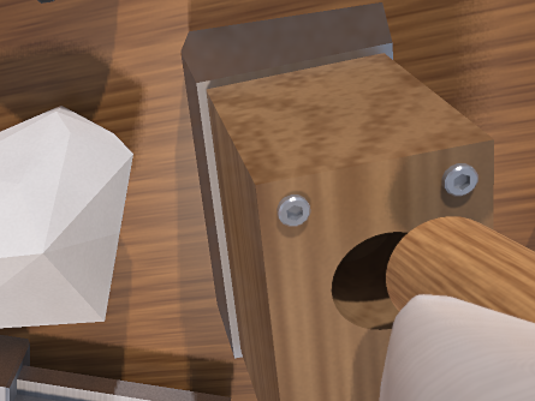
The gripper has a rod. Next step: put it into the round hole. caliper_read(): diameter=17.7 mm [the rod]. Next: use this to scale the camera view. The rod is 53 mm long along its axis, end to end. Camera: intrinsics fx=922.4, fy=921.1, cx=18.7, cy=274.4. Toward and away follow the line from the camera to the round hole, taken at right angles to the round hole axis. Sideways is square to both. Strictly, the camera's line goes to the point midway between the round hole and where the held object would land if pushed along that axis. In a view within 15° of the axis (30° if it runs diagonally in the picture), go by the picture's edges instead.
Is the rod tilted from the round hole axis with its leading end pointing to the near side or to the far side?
far side

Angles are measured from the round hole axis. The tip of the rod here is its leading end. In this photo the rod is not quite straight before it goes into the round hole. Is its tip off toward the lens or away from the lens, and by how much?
Away from the lens, 10°

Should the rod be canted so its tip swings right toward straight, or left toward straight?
Right

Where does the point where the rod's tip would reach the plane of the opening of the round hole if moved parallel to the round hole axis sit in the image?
(414, 235)

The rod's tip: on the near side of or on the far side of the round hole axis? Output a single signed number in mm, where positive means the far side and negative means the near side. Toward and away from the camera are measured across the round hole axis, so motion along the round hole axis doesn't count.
-4.9

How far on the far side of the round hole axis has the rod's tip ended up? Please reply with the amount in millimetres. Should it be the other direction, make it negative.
-4.9

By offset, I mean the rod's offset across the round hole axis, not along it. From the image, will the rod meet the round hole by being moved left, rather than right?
Yes

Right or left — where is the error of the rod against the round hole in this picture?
Right

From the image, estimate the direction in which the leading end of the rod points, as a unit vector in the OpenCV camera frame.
[0.05, -0.28, 0.96]

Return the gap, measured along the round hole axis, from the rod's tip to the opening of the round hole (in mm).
13.4 mm

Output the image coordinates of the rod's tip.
(445, 273)

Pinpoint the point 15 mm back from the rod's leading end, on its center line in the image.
(488, 303)

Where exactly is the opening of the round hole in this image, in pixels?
(388, 282)

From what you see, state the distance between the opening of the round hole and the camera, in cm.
16.9 cm
